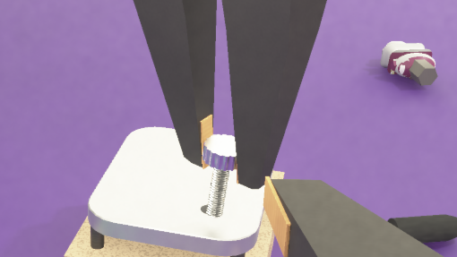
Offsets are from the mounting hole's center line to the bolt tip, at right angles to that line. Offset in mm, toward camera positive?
9 mm

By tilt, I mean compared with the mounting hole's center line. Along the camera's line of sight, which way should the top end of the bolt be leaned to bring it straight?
Away from the camera

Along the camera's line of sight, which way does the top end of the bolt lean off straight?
Toward the camera

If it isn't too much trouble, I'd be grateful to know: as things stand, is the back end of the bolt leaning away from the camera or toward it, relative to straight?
Toward

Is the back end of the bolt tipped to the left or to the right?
right

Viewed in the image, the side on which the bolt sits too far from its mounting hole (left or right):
Right

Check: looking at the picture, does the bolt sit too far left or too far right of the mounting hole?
Too far right

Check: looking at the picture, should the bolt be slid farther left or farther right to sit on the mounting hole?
Farther left
